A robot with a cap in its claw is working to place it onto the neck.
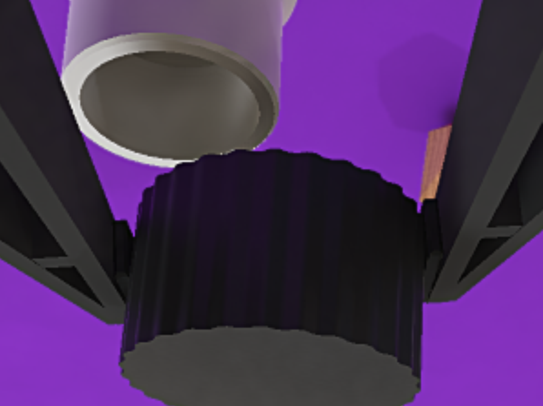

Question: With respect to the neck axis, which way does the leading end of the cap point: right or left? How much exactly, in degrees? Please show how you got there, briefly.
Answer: Leading end at [281, 226]
10 mm back along its center line: [275, 304]
If it were straight, that would be at [278, 303]
The difference has a component of 3.0 px left
At about 8.65 px/mm, that's 3.0 / 8.65 = 0.3 mm
Its rear end leans asin(0.3 / 10) = 2° that way, so its leading end points right
Final answer: 2° right
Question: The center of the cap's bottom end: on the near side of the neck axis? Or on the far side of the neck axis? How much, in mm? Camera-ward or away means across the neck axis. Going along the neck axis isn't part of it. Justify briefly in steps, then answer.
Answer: Leading end at [281, 226], neck at [170, 110]
Gap along the axis ≈ 13.7 mm
Pushed straight on, it lands at [284, 128]
Its miss has a component of 9.6 px to the far side
Scale that way ≈ 4.88 px/mm
Offset = 9.6 / 4.88 = 2.0 mm
Final answer: 2.0 mm to the far side
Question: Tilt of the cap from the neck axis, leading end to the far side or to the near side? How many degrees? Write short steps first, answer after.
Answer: If it were straight, the cap would be seen about 61° from end-on
It's seen about 62° from end-on
Its rear end leans 62 - 61 = 1° to the far side, so its leading end points to the near side
Final answer: 1° to the near side
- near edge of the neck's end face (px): [167, 40]
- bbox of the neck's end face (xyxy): [64, 40, 274, 167]
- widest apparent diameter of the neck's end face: 212 px
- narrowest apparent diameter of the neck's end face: 125 px
